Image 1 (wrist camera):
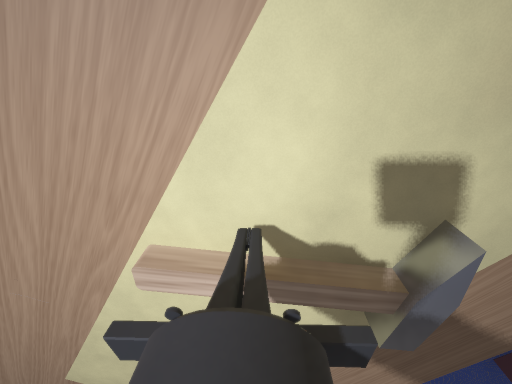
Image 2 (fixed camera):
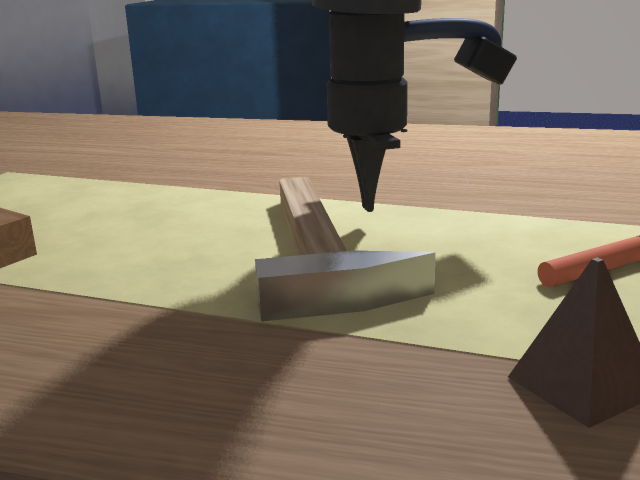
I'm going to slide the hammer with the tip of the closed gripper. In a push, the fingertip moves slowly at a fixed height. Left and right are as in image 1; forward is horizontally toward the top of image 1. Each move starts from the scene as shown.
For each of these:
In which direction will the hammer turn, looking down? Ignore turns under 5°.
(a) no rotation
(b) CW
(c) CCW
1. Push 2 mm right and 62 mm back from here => c
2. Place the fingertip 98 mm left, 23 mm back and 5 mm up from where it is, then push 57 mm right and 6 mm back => a
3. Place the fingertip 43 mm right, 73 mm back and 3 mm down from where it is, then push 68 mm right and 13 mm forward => b
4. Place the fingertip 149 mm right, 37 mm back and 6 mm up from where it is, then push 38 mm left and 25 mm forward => c
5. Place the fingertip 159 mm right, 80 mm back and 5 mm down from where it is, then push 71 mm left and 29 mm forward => a
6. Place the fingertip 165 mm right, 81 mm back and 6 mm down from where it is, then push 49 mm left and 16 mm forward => a
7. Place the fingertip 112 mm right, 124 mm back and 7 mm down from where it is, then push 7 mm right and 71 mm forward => c
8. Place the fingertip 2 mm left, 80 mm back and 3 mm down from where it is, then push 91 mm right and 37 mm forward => b
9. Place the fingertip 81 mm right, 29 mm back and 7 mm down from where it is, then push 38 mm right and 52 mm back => c
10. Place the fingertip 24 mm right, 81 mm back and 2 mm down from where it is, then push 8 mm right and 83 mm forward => b
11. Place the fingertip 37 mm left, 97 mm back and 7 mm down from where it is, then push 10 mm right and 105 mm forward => b
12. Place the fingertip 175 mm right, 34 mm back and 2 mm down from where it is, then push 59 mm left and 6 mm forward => c
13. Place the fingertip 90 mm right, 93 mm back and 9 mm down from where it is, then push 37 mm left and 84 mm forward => b
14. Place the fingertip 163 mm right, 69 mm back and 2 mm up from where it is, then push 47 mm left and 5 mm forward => a
